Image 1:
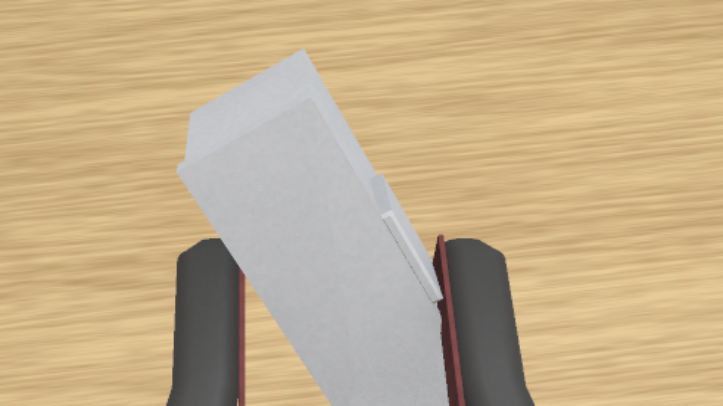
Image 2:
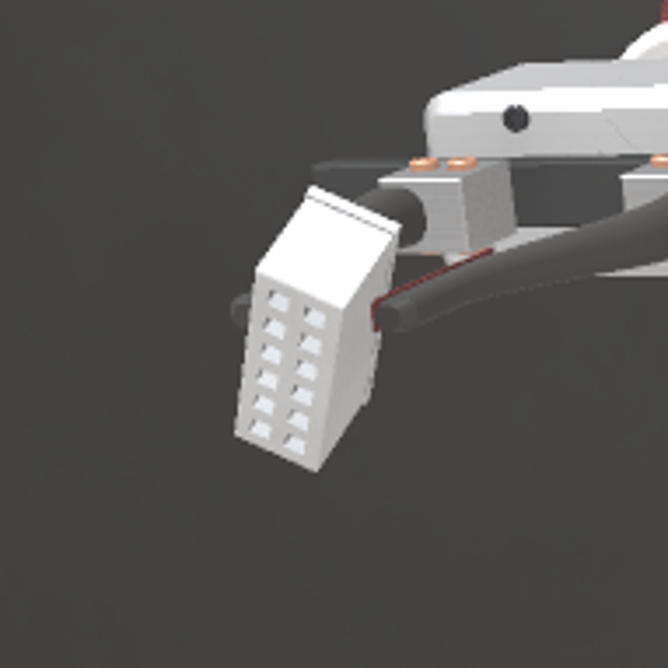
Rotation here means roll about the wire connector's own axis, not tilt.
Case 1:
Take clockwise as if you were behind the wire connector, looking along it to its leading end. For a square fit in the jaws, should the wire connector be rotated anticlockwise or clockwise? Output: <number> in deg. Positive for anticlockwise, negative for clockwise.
-30.6
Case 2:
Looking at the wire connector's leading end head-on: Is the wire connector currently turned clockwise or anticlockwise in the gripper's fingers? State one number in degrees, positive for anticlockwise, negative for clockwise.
-30.6
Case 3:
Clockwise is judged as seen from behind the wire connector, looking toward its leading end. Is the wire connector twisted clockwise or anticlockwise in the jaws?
Anticlockwise
